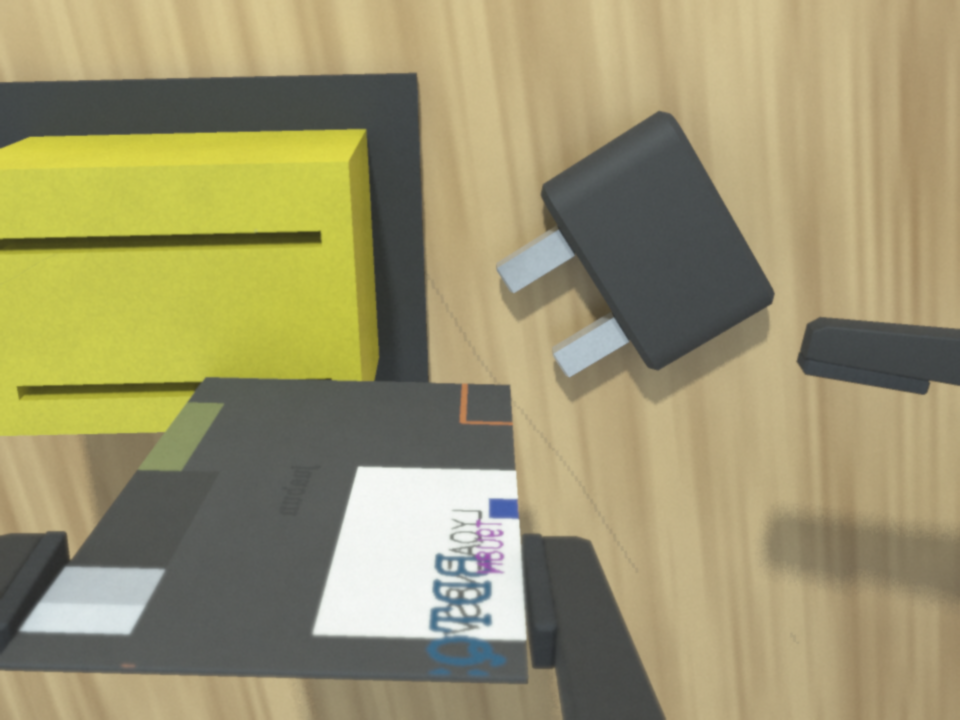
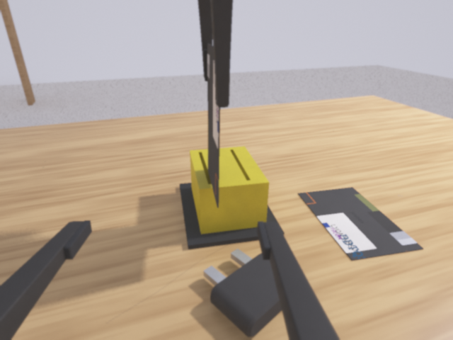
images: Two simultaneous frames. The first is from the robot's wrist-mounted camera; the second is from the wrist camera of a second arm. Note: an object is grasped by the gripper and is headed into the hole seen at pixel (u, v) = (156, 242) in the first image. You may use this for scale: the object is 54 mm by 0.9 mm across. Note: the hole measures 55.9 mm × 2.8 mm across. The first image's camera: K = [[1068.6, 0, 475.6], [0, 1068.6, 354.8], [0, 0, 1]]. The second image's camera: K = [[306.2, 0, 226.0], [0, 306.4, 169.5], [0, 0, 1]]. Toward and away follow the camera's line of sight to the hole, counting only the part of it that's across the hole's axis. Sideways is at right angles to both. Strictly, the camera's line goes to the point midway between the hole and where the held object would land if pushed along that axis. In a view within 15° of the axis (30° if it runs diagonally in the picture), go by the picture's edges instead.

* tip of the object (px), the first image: [358, 382]
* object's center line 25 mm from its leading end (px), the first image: [339, 438]
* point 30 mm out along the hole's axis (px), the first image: [100, 294]
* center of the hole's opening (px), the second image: [239, 163]
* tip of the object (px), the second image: [212, 186]
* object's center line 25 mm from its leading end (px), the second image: [212, 151]
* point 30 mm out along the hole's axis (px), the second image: [240, 126]
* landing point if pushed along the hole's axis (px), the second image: [212, 187]
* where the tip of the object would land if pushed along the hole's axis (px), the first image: [358, 381]
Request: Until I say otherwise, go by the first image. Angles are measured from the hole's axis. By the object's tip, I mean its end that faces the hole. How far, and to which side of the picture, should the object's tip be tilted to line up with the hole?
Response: 2.0° to the left
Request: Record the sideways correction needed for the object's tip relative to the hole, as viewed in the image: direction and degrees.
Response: Left, 2.0°
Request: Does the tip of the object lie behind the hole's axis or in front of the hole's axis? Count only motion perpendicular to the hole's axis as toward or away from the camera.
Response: behind
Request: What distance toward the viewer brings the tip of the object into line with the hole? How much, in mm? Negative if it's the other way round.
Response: 4.3
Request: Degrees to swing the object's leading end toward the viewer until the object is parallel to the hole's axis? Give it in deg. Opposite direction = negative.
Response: 0.5
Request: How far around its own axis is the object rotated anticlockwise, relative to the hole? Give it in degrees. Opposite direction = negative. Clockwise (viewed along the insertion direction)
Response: -2.5
